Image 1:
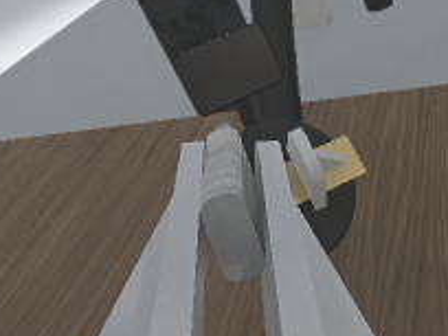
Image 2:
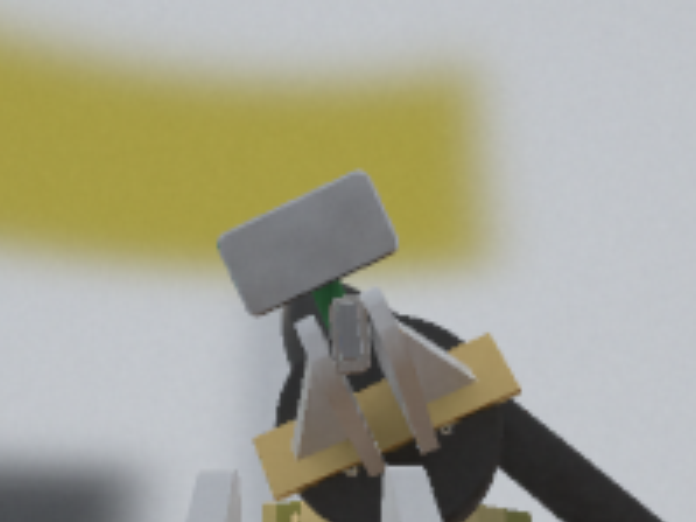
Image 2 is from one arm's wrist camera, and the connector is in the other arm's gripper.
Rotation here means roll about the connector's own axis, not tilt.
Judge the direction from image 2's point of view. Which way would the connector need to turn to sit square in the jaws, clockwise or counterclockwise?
Counterclockwise
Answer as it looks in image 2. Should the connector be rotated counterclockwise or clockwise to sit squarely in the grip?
Counterclockwise
